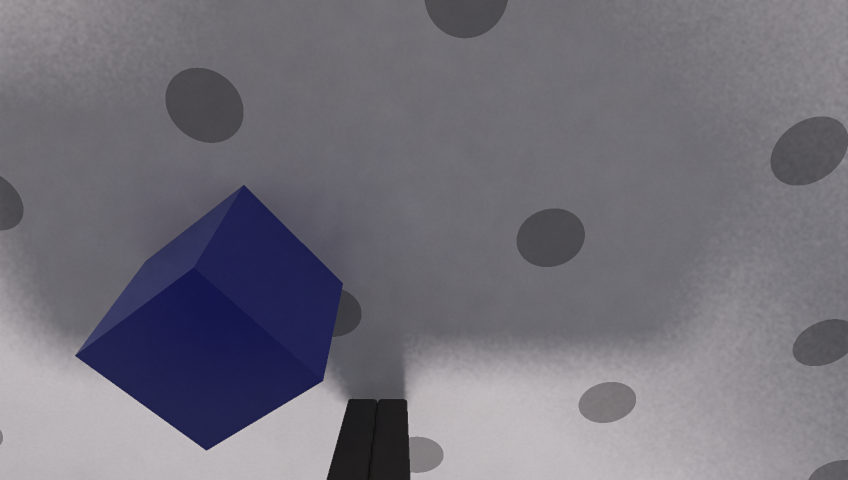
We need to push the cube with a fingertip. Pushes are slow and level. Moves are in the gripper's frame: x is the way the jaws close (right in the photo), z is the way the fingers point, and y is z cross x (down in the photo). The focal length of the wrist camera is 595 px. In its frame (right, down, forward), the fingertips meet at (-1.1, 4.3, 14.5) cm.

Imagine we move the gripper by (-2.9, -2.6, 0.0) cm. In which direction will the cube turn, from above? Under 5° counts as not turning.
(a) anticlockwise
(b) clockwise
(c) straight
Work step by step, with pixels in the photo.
The push goes from (378, 416) to (243, 330).
In the photo, it goes mostly left.
The center of mass is at (225, 315). Projected to the push's height, it's at (237, 289).
The push's line passes below the center of mass.
Pushing left, below the center of mass, turns it clockwise.
Answer: b

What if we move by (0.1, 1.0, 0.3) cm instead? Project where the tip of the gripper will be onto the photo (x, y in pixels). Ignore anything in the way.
(386, 433)
